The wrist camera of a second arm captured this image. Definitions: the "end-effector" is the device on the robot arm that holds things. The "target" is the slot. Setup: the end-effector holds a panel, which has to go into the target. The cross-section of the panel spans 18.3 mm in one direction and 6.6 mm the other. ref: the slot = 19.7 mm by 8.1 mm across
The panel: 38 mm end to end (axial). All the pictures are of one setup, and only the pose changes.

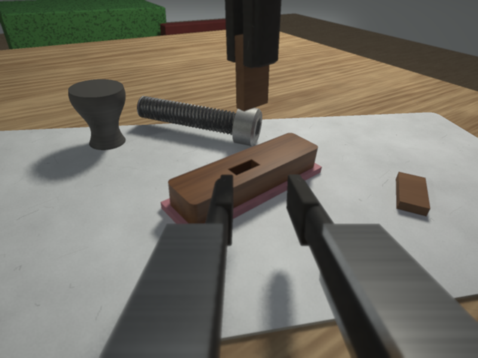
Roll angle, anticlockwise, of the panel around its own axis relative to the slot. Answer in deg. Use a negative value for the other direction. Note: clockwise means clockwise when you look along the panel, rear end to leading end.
0
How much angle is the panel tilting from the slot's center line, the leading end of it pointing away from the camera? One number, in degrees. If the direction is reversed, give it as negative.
0
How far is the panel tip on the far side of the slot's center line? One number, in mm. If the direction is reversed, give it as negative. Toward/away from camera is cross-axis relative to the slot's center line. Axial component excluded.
2
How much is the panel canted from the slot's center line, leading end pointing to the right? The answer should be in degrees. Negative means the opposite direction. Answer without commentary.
4
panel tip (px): (252, 105)
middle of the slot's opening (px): (244, 166)
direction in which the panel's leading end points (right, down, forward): [0.01, 0.82, 0.58]
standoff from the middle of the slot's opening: 41 mm

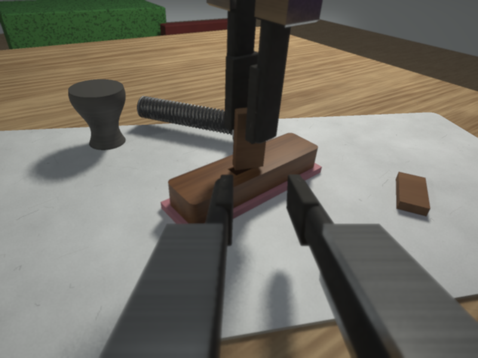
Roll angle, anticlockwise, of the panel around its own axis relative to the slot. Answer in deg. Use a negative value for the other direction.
-24
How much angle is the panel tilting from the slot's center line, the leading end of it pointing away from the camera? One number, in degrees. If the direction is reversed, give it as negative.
2
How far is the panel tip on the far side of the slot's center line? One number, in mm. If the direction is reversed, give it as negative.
-2
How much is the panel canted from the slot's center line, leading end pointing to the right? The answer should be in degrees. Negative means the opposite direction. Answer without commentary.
0
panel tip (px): (247, 165)
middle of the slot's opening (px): (244, 166)
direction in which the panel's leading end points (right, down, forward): [-0.04, 0.79, 0.61]
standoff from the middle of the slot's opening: 2 mm

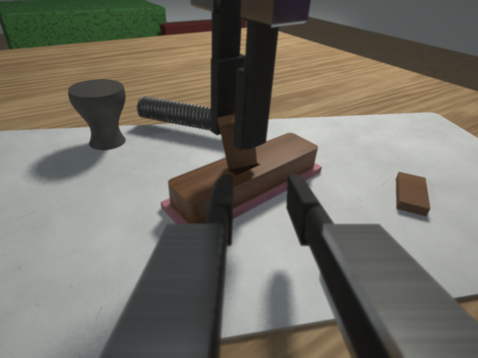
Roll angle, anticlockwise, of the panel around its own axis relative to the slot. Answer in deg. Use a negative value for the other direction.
-30
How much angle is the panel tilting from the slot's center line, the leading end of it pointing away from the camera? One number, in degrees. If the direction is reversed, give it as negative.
19
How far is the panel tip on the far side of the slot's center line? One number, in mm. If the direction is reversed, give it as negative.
-2
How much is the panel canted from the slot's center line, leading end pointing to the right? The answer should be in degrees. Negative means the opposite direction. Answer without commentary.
8
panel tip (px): (241, 162)
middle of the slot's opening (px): (244, 166)
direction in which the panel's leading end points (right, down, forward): [0.11, 0.59, 0.80]
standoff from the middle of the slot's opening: 4 mm
